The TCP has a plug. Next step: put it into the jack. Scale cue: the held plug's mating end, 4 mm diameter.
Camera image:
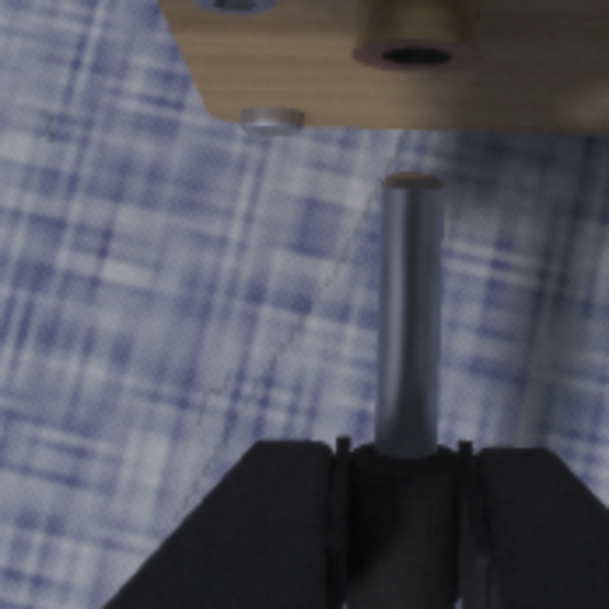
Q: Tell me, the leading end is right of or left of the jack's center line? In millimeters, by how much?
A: left, 0.1 mm

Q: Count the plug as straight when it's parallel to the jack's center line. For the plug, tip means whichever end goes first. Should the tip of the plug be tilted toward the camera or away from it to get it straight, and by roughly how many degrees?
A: Away from the camera, 19°

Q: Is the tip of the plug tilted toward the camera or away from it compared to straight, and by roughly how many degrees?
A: Toward the camera, 19°

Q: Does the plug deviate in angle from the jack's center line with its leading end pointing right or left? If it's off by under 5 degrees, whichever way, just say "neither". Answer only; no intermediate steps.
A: neither

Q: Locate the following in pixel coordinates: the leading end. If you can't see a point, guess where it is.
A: (413, 175)

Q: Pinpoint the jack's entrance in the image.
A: (416, 56)

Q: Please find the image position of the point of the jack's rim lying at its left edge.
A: (381, 55)

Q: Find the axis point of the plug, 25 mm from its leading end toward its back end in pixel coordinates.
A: (402, 564)

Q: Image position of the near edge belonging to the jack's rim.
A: (417, 47)

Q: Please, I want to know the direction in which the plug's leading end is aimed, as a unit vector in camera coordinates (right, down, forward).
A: [0.02, -1.00, -0.08]

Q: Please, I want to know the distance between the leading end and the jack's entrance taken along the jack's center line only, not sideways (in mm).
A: 7.5 mm

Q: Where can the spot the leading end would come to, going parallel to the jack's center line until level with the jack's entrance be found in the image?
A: (415, 58)

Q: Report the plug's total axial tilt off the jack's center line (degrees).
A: 19 degrees
